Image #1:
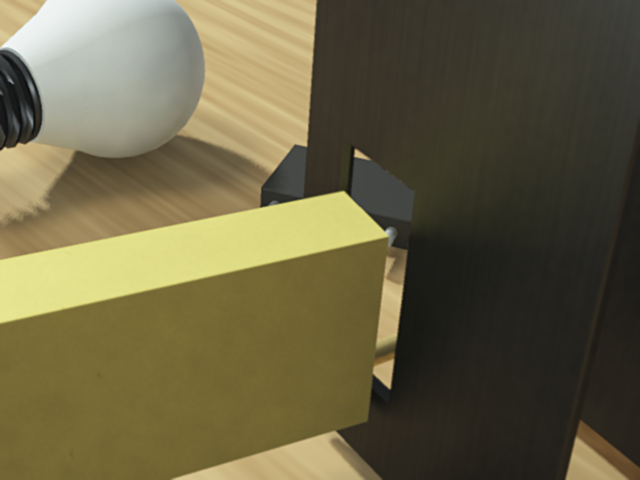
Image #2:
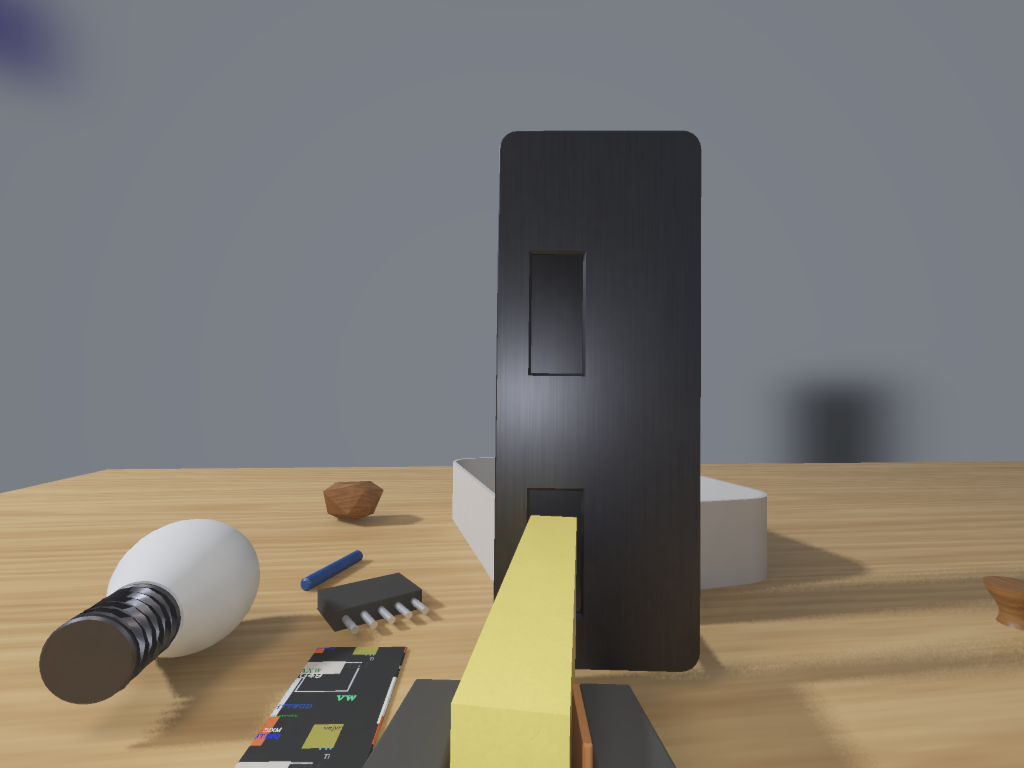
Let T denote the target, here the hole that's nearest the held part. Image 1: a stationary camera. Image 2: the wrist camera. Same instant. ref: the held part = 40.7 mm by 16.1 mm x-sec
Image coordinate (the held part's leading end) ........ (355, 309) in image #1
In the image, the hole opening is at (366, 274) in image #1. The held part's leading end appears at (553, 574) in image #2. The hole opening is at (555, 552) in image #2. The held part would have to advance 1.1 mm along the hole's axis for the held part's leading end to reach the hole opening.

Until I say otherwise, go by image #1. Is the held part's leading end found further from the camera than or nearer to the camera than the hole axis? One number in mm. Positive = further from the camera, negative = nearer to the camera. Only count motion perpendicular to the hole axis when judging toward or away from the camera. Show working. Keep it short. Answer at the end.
Image #1: tip at (355, 309), hole at (366, 274)
Image #2: tip at (553, 574), hole at (555, 552)
Let g be the gap along the axis, d the offset away from image #1's camera, and s the offset downward in image #1
s ≈ 5.2 mm
In image #1 it looks 3.8 mm out along the axis: 0.85 g + 0.52 d - 0.01 s = 3.8
In image #2 it looks -2.1 mm across the axis (right is positive): -0.87 d + 0.5 s = -2.1
Solving: g = 1.2 mm, d = 5.4 mm
Answer: 5.4
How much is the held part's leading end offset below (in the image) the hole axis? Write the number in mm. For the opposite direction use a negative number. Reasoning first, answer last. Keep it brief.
Tip at (355, 309), hole at (366, 274)
Gap along the axis ≈ 1.1 mm
Pushed straight in, it lands at (360, 307)
Its miss has a component of 28.9 px toward the bottom of the picture
Scale that way ≈ 5.54 px/mm
Offset = 28.9 / 5.54 = 5.2 mm
Answer: 5.2
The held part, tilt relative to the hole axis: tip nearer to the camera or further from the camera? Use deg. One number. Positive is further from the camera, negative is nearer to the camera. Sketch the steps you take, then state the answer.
Tip at (355, 309)
50 mm back along its center line: (89, 375)
If it were straight, that would be at (102, 396)
The difference has a component of 7.8 px further from the camera
At about 1.91 px/mm, that's 7.8 / 1.91 = 4.1 mm
Its rear end leans asin(4.1 / 50) = 5° that way, so its tip points nearer to the camera
Answer: -5
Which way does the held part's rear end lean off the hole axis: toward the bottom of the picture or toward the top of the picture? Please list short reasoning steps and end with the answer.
Tip at (355, 309)
50 mm back along its center line: (89, 375)
If it were straight, that would be at (102, 396)
The difference has a component of 23.9 px toward the top of the picture
At about 6.16 px/mm, that's 23.9 / 6.16 = 3.9 mm
Its rear end leans asin(3.9 / 50) = 4° that way, so its tip points toward the bottom of the picture
Answer: Up
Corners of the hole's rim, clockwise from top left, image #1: (346, 146), (410, 193), (385, 396), (329, 343)
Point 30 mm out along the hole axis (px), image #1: (220, 322)
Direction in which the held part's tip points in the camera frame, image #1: [0.89, -0.19, 0.42]
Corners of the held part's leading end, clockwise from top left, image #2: (531, 515), (576, 517), (575, 635), (529, 631)
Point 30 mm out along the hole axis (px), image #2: (561, 584)
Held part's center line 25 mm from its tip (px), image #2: (548, 604)
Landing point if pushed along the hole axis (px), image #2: (552, 573)
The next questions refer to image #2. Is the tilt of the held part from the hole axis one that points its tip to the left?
No
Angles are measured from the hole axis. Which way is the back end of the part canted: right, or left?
It's canted left.
